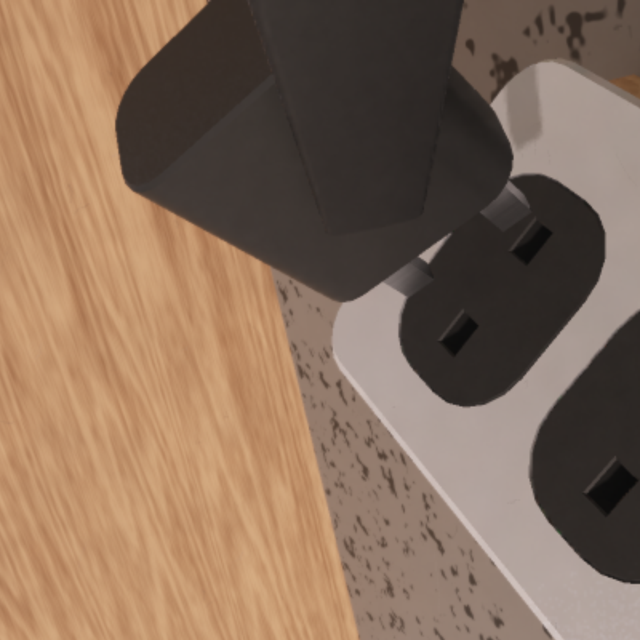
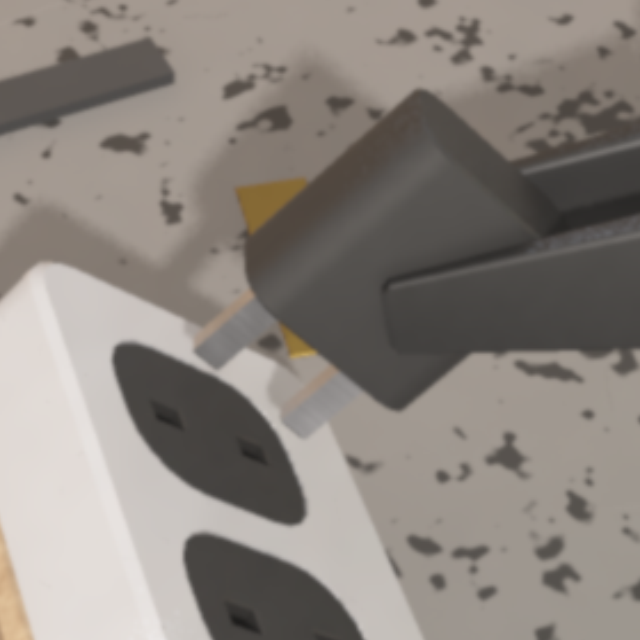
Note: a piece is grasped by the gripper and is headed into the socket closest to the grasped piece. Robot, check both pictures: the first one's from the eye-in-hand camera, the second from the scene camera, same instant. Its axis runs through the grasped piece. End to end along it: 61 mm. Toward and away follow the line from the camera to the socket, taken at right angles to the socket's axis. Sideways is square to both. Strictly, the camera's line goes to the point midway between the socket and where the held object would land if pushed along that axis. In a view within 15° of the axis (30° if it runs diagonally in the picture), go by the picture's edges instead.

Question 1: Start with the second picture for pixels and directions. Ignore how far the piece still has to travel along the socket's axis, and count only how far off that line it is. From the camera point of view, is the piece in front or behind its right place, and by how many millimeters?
Behind, 4.6 mm
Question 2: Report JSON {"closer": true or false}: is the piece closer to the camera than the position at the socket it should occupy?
{"closer": false}
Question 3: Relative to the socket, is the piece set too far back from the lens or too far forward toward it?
Too far back from the lens, 4.6 mm.
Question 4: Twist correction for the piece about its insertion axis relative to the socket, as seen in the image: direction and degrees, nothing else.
counterclockwise 21°
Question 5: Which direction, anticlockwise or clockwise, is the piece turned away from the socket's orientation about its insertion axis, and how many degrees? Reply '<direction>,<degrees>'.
clockwise,21
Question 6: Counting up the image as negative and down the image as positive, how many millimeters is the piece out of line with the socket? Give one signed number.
-1.0 mm
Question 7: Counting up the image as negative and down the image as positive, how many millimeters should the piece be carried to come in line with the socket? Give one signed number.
+1.0 mm
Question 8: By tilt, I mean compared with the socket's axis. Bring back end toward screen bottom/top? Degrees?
Toward screen top, 2°
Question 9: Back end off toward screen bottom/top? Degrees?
Toward screen bottom, 2°
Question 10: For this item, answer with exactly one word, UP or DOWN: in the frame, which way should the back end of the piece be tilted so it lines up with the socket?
UP
